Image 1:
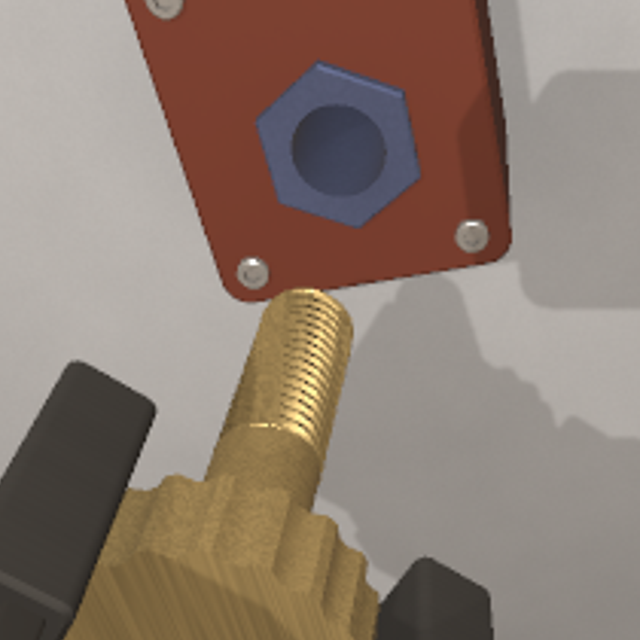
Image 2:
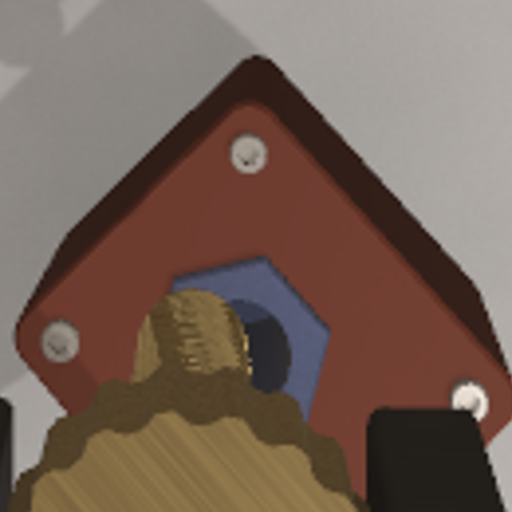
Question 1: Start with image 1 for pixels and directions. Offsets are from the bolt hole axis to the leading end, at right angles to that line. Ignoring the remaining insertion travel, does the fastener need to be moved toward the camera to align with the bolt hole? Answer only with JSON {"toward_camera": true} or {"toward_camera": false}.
{"toward_camera": true}
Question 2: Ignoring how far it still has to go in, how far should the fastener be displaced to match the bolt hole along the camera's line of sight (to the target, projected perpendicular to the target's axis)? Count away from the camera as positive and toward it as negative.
-10.6 mm
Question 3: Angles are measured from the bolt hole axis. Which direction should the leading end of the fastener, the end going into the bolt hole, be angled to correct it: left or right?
left
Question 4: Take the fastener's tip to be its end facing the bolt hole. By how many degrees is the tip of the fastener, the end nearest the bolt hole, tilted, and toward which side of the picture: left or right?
3.2° to the right
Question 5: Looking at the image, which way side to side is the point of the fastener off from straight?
Right
